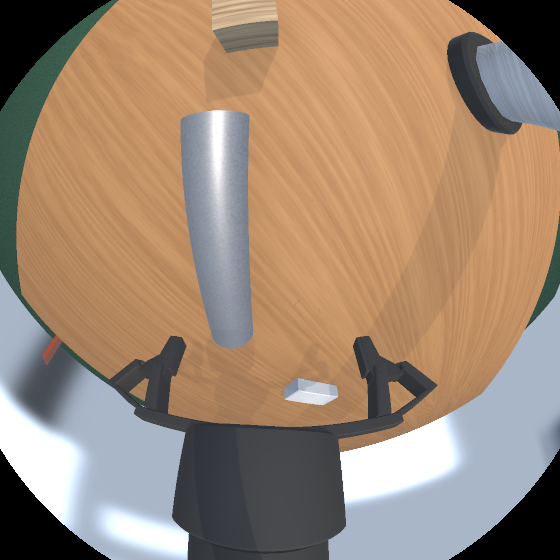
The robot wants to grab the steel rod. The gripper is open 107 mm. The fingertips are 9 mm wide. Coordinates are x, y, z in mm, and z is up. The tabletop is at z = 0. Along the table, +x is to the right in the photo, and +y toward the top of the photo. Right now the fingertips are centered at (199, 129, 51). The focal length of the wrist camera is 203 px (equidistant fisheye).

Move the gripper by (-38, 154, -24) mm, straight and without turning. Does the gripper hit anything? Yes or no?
No

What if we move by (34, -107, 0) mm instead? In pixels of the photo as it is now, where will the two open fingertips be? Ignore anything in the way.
(253, 405) and (356, 400)
